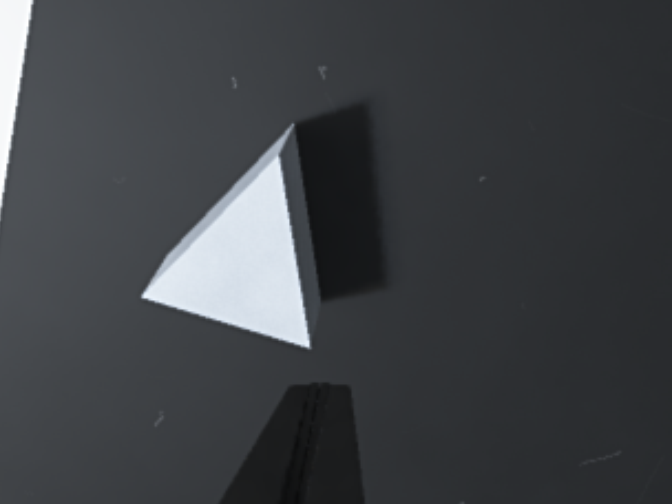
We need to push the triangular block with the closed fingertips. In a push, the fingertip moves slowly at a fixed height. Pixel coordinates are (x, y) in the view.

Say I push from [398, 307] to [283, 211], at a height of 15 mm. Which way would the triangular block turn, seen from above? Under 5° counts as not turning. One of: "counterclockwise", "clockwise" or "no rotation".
counterclockwise
